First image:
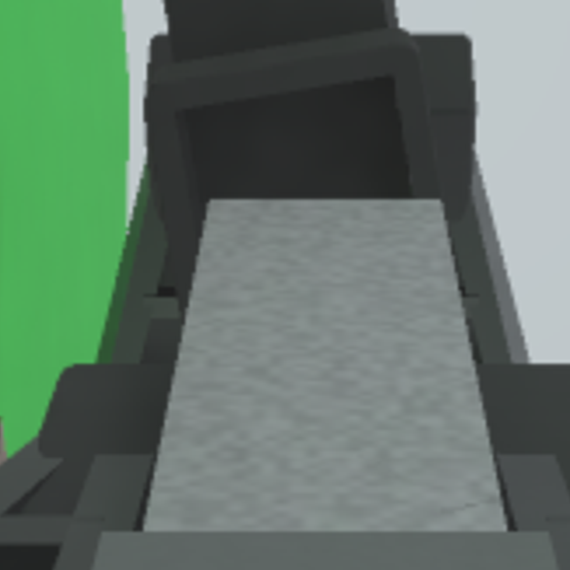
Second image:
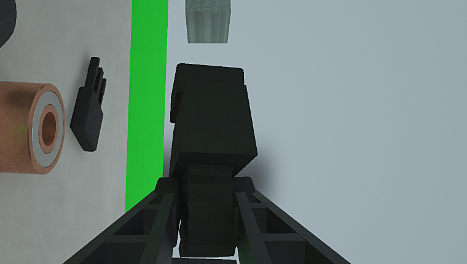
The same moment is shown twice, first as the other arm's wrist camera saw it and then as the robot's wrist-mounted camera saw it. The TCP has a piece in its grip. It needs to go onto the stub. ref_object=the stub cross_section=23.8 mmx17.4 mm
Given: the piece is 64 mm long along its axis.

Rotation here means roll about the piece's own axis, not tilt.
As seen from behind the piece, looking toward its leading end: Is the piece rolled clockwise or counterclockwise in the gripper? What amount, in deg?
clockwise, 9°
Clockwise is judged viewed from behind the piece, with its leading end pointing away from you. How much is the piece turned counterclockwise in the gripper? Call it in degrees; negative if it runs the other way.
-9
